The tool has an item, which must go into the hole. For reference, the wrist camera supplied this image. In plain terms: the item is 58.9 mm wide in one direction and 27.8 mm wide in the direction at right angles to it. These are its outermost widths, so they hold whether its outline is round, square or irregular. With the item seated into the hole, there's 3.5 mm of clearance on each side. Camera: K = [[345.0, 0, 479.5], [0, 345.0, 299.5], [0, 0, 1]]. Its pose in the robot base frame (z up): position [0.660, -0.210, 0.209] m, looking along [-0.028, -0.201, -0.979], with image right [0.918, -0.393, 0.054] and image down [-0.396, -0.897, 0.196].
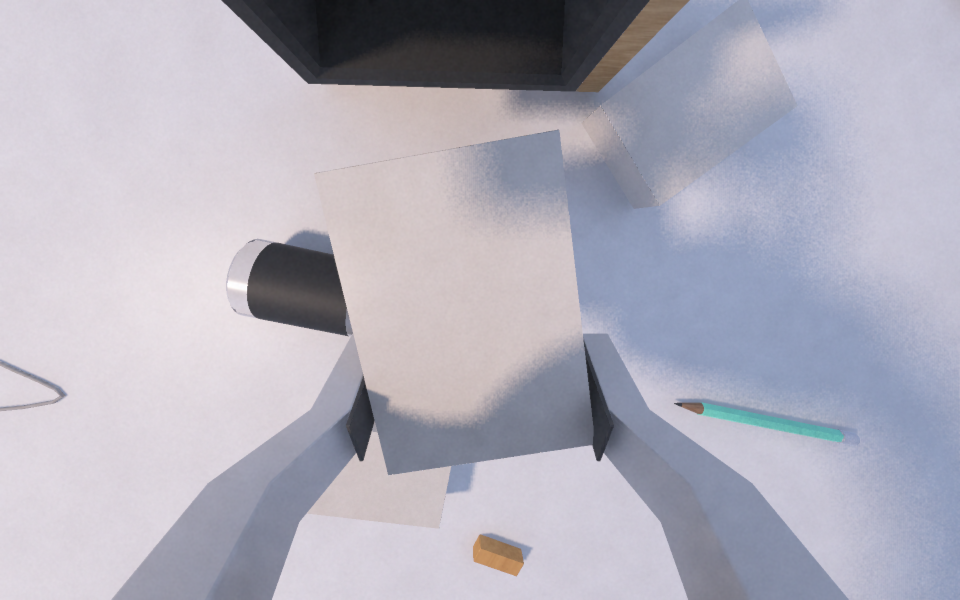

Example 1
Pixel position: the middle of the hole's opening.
(439, 46)
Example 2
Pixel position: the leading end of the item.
(441, 163)
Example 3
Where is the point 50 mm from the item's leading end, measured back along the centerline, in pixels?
(472, 335)
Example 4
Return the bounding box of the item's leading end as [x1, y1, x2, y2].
[313, 129, 559, 187]
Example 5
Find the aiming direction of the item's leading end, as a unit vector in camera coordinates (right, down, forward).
[-0.16, -0.97, -0.19]
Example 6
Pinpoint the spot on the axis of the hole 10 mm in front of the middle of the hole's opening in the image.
(440, 94)
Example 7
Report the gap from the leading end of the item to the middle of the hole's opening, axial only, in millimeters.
23 mm
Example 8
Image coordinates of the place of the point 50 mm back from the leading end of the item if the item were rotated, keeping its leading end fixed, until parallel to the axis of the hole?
(444, 337)
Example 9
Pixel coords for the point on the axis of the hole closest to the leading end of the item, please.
(440, 152)
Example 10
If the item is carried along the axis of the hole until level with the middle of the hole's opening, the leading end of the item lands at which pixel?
(440, 71)
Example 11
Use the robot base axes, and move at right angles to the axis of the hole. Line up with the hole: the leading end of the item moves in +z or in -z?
+z
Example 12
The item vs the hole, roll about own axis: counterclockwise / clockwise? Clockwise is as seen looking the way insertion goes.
counterclockwise
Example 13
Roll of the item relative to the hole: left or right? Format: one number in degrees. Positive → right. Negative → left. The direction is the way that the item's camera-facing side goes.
-3
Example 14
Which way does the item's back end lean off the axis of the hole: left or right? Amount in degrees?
right, 10°
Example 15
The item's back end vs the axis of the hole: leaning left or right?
right
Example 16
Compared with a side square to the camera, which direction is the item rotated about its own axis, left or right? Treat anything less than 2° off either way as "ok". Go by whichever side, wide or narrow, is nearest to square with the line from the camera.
left
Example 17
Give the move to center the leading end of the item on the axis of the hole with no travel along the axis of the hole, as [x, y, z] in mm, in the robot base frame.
[0.5, -0.2, 12.7]
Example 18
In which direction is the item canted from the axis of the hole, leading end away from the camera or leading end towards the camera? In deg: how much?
away, 1°
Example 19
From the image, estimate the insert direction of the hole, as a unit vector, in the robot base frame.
[0.40, 0.92, 0.00]
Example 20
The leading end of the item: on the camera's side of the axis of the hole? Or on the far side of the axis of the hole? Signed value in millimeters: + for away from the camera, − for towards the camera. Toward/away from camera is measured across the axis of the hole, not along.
13
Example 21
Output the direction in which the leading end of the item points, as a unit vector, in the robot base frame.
[0.24, 0.97, -0.01]
